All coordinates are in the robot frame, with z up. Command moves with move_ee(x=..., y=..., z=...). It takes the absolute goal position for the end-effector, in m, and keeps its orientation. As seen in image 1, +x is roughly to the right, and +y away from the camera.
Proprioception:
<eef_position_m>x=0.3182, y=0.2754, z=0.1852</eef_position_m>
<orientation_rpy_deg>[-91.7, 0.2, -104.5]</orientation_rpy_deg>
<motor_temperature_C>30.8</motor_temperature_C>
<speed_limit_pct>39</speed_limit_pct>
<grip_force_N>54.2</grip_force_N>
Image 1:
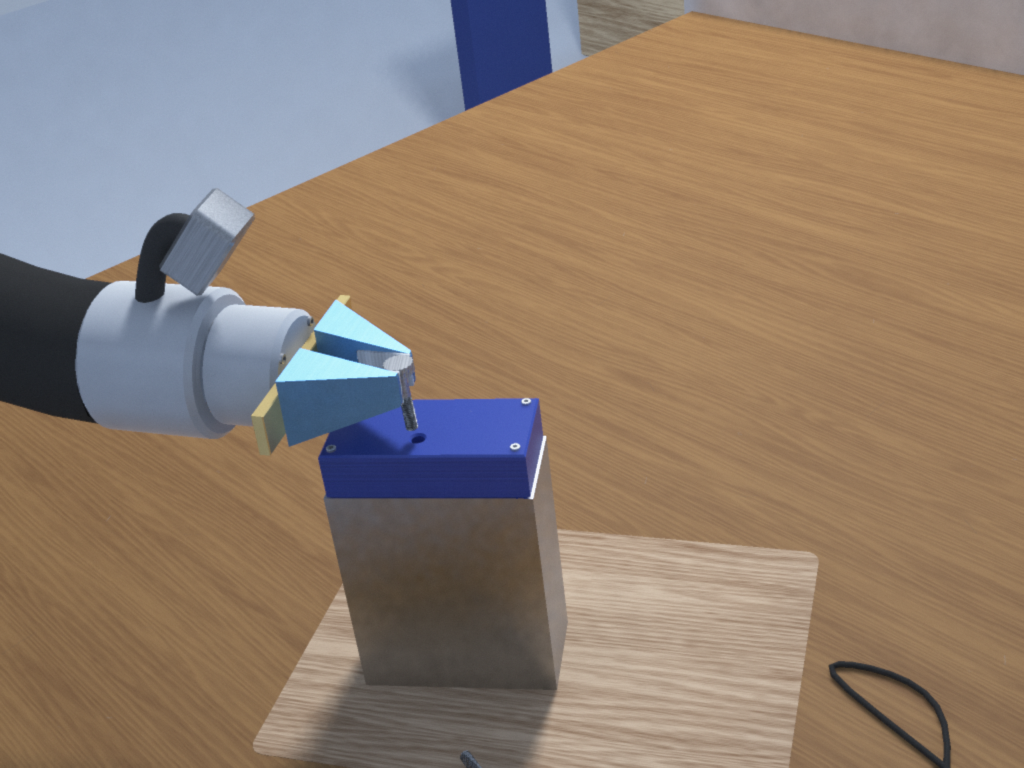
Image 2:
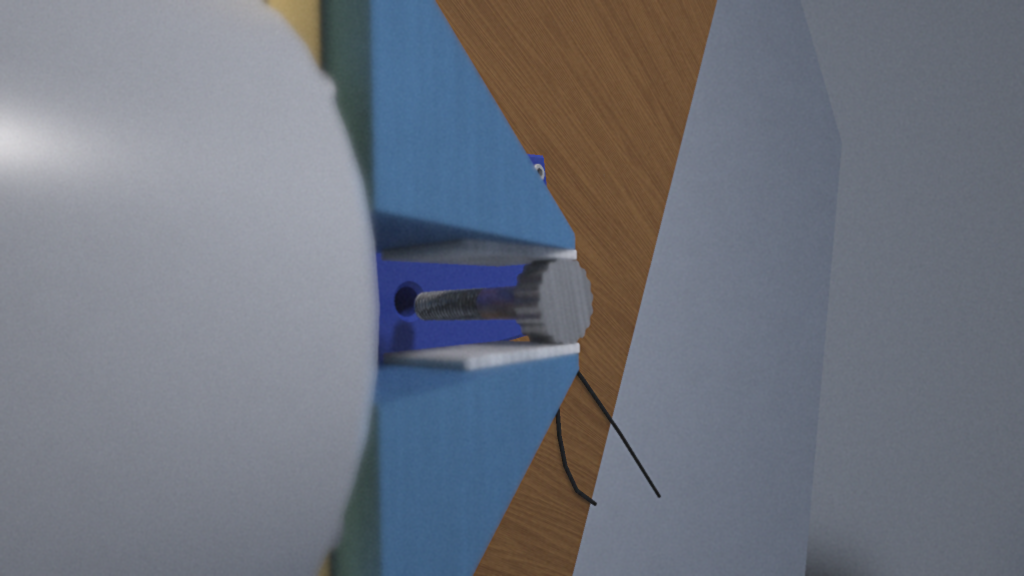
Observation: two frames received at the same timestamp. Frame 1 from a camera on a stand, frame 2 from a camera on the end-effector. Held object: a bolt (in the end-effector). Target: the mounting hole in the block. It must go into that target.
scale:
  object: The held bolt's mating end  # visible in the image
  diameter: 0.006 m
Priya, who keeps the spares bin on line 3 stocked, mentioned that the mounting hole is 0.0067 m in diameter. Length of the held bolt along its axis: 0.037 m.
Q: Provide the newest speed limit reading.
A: 39%
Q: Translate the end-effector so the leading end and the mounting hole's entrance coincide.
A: move_ee(x=0.3199, y=0.2761, z=0.1786)
